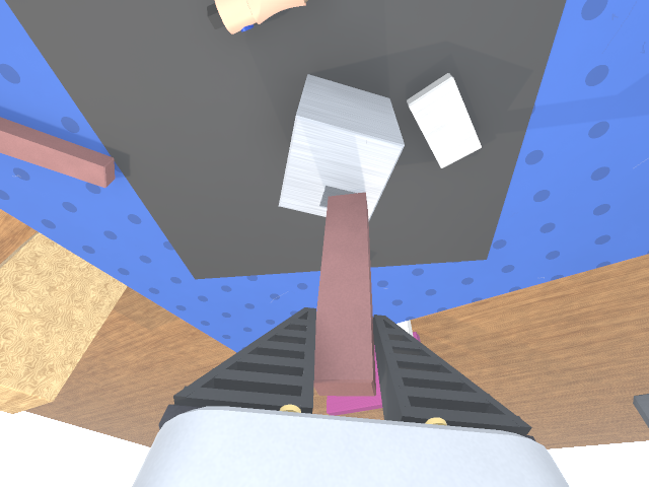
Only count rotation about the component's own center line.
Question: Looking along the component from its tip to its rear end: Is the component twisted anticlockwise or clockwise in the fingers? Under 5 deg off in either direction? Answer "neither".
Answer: clockwise
